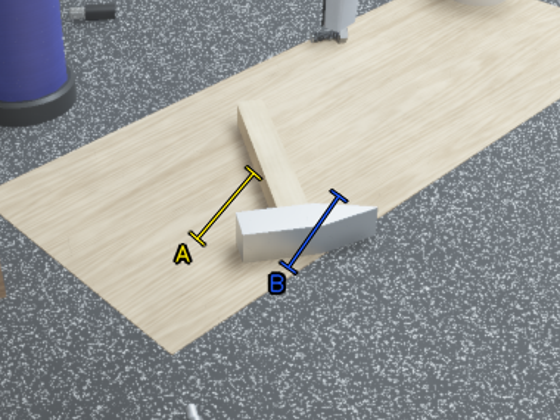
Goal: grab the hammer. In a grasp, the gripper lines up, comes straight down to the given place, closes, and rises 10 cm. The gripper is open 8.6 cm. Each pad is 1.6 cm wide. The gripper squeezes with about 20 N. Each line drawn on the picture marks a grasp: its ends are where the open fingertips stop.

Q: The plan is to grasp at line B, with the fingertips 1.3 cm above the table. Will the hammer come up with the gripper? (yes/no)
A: yes
